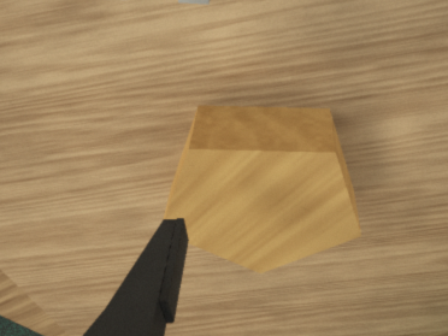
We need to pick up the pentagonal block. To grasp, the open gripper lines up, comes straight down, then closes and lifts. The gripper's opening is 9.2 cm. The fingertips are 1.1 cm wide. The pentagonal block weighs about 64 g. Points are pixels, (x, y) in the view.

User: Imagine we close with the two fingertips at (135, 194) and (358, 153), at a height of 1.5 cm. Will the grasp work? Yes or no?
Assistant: Yes
